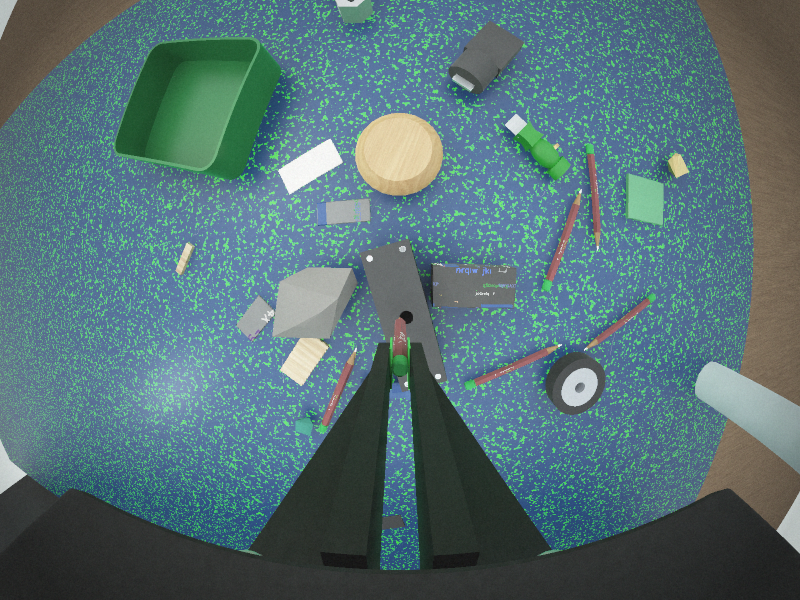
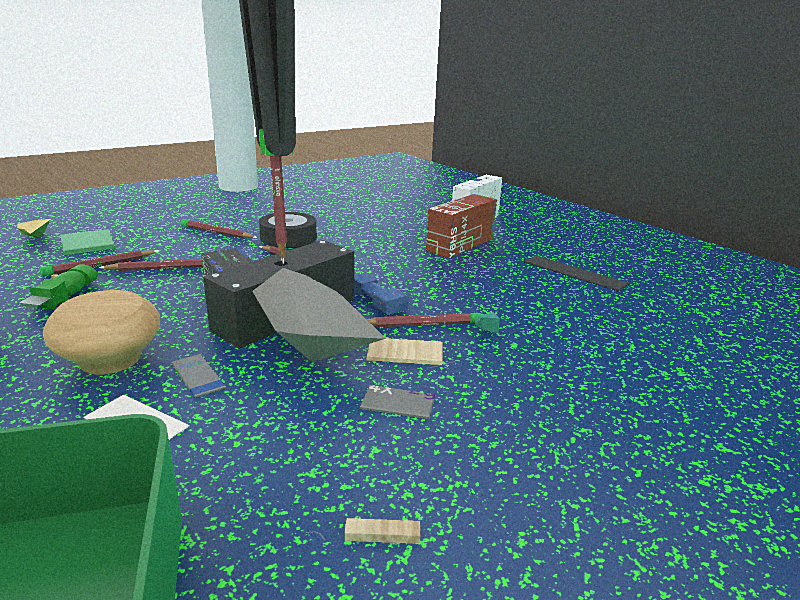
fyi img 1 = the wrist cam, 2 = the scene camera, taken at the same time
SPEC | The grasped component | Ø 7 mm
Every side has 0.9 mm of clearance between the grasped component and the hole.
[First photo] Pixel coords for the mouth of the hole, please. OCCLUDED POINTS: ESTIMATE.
[406, 317]

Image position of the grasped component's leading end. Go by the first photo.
[400, 317]

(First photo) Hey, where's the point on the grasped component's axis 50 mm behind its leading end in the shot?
[400, 340]

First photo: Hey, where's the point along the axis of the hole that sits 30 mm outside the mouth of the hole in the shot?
[404, 329]

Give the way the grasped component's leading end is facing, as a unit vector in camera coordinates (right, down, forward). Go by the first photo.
[0.00, -0.18, 0.98]

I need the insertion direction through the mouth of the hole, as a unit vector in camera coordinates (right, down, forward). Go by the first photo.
[0.05, -0.18, 0.98]

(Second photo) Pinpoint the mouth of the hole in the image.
[281, 263]

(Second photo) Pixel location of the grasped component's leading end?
[283, 263]

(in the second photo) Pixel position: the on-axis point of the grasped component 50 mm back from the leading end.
[277, 189]

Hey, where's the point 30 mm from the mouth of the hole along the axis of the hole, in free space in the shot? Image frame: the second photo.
[278, 220]

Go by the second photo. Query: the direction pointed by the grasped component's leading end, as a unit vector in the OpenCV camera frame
[-0.01, 0.92, 0.39]

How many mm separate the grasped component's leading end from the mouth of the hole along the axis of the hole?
1.3 mm

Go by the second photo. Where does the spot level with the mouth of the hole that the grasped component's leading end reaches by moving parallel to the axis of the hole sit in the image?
[283, 265]

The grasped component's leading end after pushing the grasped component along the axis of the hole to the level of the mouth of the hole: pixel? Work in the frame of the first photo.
[400, 317]

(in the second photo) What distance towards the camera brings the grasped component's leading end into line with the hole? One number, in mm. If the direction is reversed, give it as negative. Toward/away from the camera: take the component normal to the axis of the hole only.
-3.9

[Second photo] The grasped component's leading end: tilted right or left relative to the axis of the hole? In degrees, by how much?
Right, 1°

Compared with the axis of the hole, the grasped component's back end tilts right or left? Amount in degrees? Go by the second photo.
Left, 1°

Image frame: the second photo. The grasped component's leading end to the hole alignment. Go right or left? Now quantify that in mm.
Left, 1.3 mm

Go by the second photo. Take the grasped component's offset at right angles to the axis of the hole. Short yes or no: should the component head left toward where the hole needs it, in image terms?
Yes

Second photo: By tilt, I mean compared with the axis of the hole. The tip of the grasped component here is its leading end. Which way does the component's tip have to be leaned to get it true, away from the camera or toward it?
Away

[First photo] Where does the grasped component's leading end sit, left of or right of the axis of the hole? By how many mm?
Left, 4.1 mm
